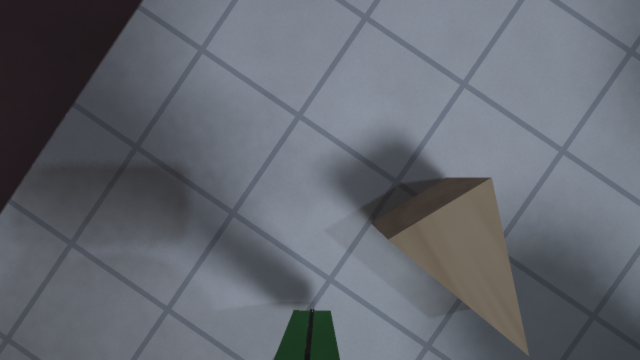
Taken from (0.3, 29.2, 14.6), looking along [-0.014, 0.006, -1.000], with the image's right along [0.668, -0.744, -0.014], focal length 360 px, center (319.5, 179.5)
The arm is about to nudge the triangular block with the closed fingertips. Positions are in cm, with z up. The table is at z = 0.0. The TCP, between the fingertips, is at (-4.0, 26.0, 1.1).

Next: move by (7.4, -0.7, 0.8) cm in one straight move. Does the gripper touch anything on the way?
Yes
